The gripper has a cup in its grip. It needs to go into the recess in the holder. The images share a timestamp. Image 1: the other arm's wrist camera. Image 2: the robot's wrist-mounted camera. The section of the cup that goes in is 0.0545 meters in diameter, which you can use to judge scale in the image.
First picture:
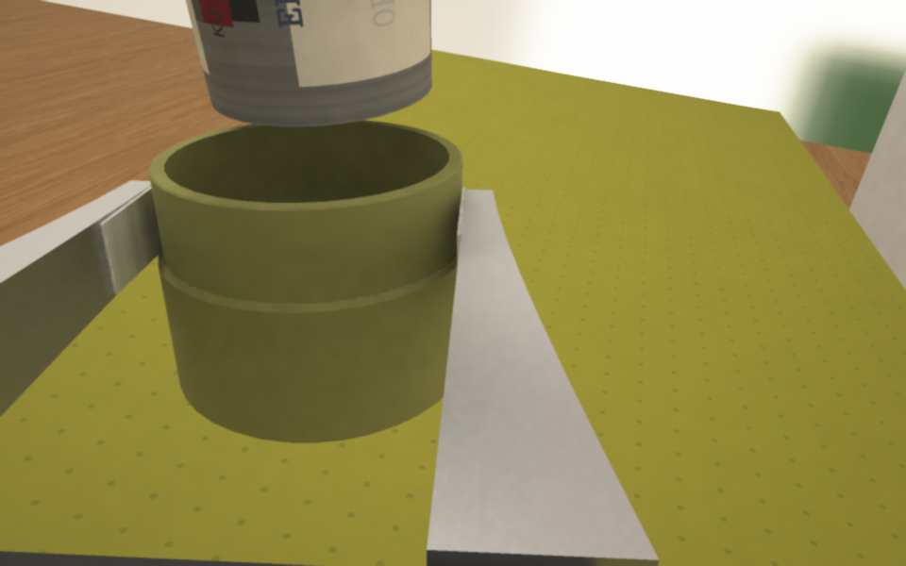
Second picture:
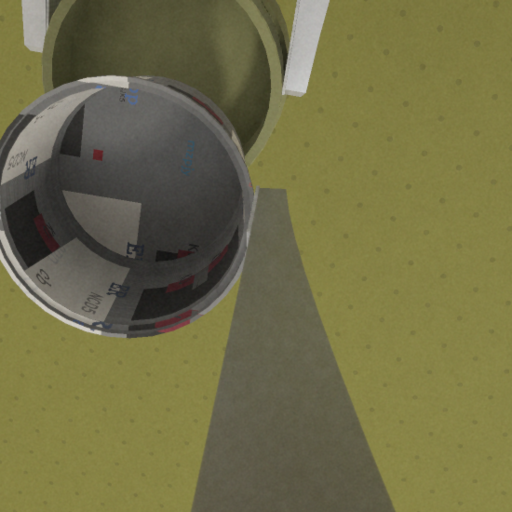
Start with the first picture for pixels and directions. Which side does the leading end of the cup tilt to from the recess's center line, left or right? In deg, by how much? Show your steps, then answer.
Leading end at (323, 88)
10 mm back along its center line: (318, 47)
If it were straight, that would be at (320, 47)
The difference has a component of 2.5 px left
At about 4.17 px/mm, that's 2.5 / 4.17 = 0.6 mm
Its back end leans asin(0.6 / 10) = 3° that way, so its leading end points right
Final answer: 3° right
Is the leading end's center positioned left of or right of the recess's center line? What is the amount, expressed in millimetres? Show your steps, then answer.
Leading end at (323, 88), recess at (311, 155)
Gap along the axis ≈ 10.2 mm
Pushed straight in, it lands at (326, 128)
Its miss has a component of 16.9 px right
Scale that way ≈ 4.2 px/mm
Offset = 16.9 / 4.2 = 4.0 mm
Final answer: 4.0 mm right
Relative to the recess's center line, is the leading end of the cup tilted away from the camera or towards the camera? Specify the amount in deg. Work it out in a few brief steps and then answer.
Leading end at (323, 88)
10 mm back along its center line: (318, 47)
If it were straight, that would be at (320, 47)
The difference has a component of 0.6 px towards the camera
At about 0.64 px/mm, that's 0.6 / 0.64 = 0.9 mm
Its back end leans asin(0.9 / 10) = 5° that way, so its leading end points away from the camera
Final answer: 5° away
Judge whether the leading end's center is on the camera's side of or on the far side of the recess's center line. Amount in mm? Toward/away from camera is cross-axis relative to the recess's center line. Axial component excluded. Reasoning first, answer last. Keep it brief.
The first picture: leading end at (323, 88), recess at (311, 155)
The second picture: leading end at (151, 173), recess at (161, 84)
Let g be the gap along the axis, d the offset away from the first picture's camera, and s the offset to the right in the first picture
s ≈ 4.0 mm
In the first picture it looks 16.2 mm out along the axis: 0.96 g + 0.28 d = 16.2
In the second picture it looks 15.6 mm across the axis (down is positive): 0.78 d - 0.62 s = 15.6
Solving: g = 10.1 mm, d = 23.2 mm
Final answer: 23.2 mm to the far side
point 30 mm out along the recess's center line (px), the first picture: (300, 15)
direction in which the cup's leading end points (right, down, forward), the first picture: [0.03, 0.85, 0.53]
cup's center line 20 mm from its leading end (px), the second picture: (140, 188)
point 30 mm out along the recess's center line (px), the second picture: (139, 106)
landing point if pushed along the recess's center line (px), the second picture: (158, 163)
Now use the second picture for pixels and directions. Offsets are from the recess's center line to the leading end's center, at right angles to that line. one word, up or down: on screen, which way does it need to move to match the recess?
up
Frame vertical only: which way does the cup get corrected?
Toward the top
